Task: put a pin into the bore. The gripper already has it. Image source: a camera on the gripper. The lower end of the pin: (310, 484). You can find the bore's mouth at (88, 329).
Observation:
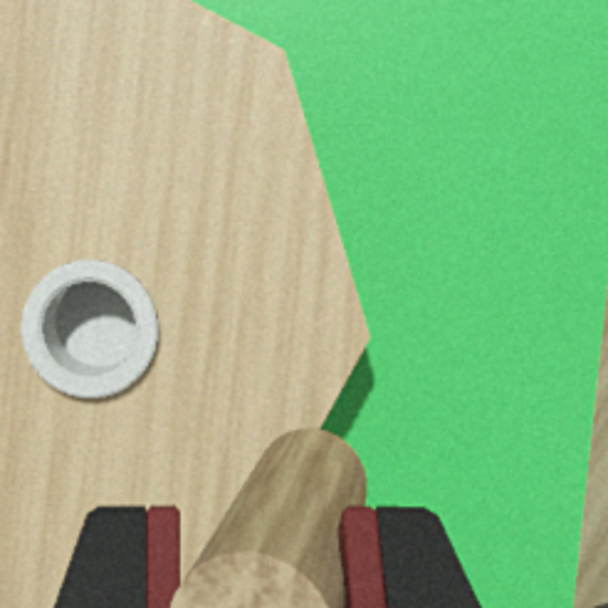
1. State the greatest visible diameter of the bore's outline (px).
95 px
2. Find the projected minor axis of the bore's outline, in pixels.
93 px
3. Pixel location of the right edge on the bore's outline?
(135, 330)
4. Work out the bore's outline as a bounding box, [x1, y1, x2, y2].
[41, 281, 135, 377]
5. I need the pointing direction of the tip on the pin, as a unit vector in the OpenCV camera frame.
[0.24, 0.01, 0.97]
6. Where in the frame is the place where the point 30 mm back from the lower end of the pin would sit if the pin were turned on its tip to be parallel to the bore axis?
(325, 573)
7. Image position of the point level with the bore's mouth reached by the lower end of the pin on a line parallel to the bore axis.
(298, 407)
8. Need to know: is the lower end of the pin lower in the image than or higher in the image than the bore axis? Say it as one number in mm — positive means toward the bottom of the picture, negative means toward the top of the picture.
9.9
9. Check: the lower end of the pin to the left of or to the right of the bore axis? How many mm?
Right, 28.1 mm
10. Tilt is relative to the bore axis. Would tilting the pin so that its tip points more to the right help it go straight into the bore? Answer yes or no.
no
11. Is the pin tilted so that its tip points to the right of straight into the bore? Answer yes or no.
yes
